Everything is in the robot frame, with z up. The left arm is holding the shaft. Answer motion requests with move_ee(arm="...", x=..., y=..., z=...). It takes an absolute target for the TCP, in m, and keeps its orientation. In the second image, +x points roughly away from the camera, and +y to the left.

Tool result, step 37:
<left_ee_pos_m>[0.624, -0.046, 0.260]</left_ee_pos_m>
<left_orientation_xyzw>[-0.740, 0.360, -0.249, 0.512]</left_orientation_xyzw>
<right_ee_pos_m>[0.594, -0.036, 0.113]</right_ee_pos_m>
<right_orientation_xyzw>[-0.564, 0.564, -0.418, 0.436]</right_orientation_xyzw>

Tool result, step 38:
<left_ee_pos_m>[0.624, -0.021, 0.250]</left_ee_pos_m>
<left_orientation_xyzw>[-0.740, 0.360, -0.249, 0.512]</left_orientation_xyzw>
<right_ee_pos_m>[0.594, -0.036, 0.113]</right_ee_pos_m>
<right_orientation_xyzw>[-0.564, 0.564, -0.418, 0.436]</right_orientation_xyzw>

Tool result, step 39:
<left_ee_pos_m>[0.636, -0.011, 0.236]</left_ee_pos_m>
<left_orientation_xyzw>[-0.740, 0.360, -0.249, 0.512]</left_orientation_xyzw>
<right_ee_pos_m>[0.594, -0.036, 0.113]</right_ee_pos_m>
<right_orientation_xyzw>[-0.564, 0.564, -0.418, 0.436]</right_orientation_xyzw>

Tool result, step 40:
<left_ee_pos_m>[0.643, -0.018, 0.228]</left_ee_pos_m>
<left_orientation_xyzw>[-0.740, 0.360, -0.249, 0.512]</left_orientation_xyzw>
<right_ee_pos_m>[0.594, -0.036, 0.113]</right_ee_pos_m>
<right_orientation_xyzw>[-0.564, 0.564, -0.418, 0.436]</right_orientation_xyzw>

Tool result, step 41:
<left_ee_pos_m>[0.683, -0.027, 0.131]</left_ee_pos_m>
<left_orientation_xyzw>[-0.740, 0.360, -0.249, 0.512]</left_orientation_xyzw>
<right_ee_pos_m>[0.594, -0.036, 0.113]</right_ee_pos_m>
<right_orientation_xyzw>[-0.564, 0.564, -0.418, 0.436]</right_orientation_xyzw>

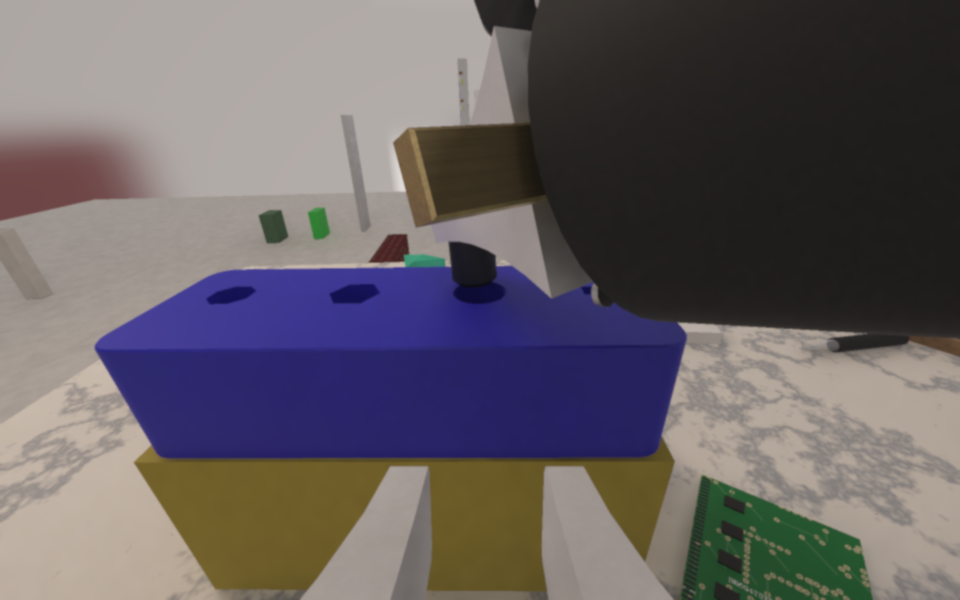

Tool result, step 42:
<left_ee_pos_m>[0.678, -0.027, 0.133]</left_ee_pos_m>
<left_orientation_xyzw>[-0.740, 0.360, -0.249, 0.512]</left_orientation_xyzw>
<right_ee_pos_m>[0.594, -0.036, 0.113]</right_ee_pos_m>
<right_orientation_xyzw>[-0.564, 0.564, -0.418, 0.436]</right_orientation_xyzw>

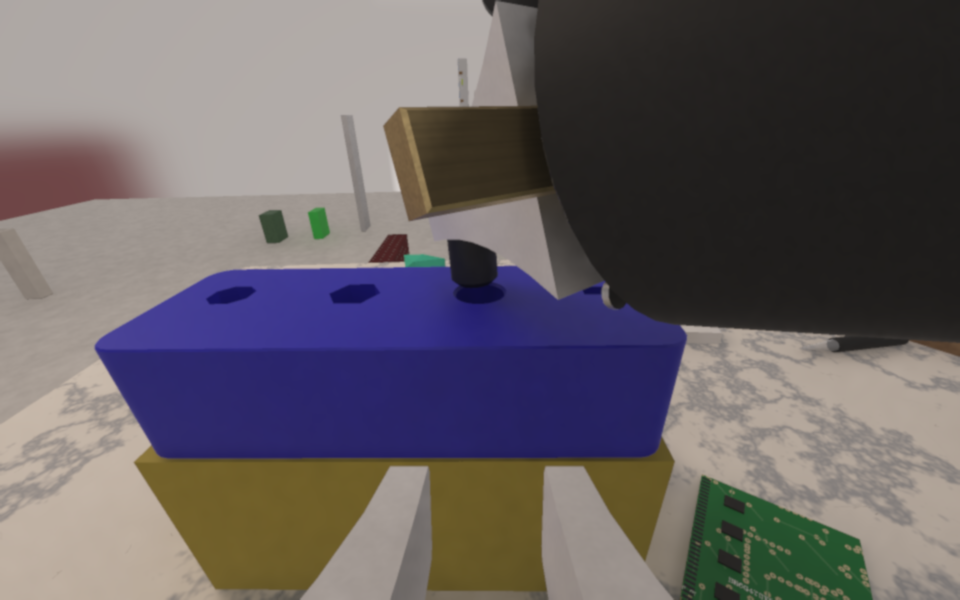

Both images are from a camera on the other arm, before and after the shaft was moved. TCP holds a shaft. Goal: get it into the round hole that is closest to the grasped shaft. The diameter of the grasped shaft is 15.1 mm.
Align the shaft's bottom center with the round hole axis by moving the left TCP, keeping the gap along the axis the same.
move_ee(arm="left", x=0.676, y=-0.029, z=0.133)

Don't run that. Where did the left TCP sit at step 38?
[0.624, -0.021, 0.250]
